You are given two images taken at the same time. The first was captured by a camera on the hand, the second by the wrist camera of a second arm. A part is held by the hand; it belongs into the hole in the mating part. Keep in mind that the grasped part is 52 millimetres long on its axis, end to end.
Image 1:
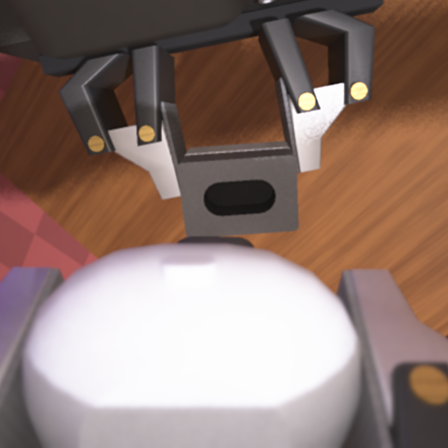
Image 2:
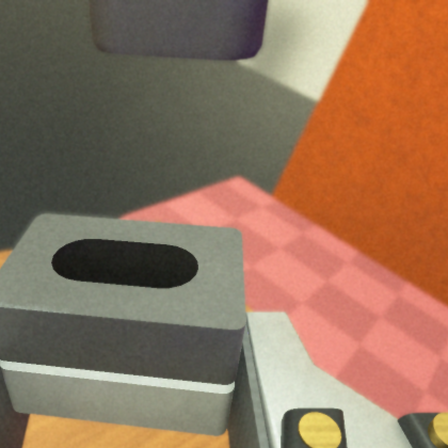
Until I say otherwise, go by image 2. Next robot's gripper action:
Roll the part 5° counterclockwise, as seen from its tail end. Shift the part 0.64 cm left and 0.30 cm to the near side. Then slide it straight in.
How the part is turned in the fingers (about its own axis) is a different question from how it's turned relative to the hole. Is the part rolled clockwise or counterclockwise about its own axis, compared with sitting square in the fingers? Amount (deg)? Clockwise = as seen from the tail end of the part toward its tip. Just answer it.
0°
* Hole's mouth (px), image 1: (239, 198)
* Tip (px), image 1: (214, 252)
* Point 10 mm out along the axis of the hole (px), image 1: (239, 209)
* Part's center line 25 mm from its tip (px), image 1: (205, 313)
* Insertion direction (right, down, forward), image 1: [-0.02, -0.33, 0.94]
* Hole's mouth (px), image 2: (124, 261)
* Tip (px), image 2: (175, 50)
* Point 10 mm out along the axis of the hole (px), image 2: (122, 199)
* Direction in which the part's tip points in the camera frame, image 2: [-0.01, 0.80, 0.59]
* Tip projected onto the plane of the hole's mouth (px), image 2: (169, 249)
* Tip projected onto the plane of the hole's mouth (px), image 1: (220, 212)
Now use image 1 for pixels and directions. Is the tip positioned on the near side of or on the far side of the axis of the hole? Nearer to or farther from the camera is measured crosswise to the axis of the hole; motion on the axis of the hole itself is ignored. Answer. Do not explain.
Far side
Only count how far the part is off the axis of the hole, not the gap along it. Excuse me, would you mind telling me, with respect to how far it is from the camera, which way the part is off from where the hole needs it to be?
Too far from the camera
